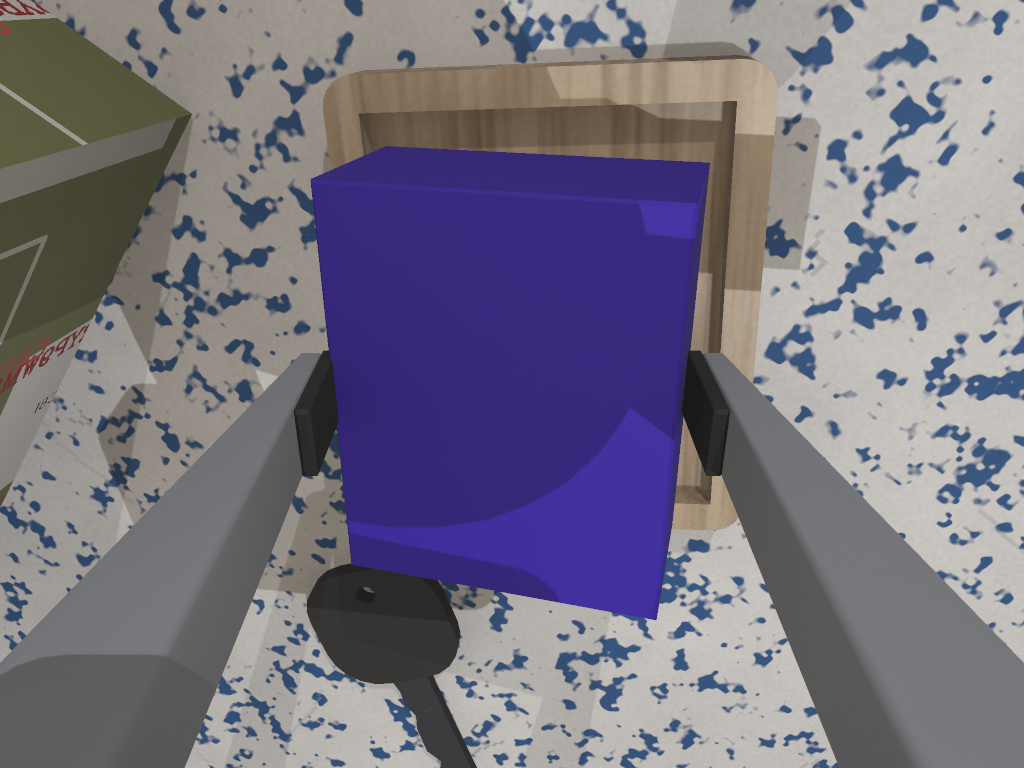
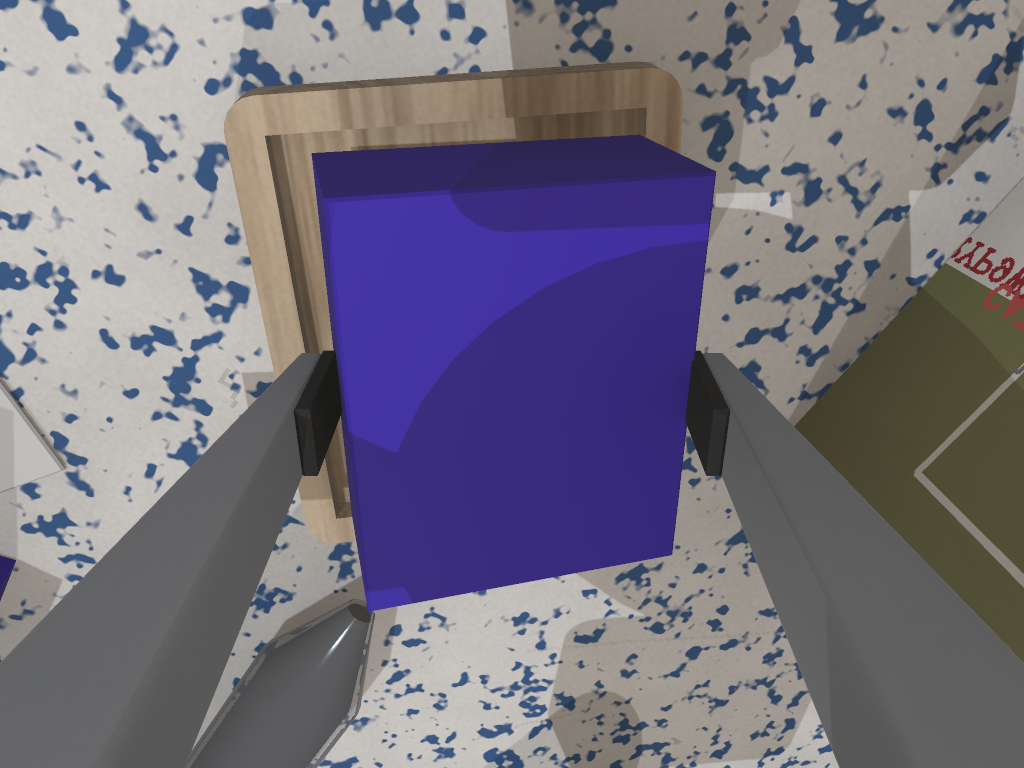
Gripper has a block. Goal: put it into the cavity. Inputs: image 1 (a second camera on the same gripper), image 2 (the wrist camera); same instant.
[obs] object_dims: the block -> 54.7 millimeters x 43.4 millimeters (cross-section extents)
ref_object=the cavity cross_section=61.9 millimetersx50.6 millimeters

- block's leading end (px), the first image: (538, 345)
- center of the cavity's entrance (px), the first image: (548, 324)
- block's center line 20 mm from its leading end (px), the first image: (499, 407)
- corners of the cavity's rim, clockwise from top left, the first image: (358, 113), (737, 100), (710, 504), (404, 494)
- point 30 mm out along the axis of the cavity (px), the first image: (525, 418)
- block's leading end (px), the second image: (485, 336)
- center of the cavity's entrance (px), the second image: (475, 333)
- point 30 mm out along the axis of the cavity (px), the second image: (498, 439)
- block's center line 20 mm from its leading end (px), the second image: (524, 400)
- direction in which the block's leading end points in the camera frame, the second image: [-0.26, -0.45, 0.85]
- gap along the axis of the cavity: 4.4 mm
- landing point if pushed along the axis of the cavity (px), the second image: (482, 323)
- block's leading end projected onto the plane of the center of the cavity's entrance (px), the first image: (540, 334)
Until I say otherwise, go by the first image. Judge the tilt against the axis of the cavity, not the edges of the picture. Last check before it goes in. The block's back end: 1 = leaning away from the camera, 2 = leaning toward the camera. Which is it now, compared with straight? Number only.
1
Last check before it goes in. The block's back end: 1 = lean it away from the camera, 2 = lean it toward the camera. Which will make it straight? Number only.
2
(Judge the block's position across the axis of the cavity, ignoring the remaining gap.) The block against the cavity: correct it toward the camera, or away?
toward the camera
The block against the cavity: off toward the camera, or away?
away
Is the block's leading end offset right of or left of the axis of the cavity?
left
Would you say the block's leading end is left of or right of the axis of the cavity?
left
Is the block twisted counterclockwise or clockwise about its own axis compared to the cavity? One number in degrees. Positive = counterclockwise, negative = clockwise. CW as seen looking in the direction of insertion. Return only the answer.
-3
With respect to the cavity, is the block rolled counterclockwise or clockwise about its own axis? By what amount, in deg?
clockwise, 3 degrees
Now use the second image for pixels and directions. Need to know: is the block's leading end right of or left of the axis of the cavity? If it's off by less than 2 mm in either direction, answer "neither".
neither
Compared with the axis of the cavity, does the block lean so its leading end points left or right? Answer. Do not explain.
left
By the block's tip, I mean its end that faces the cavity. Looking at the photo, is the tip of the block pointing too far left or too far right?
It's pointing too far left.
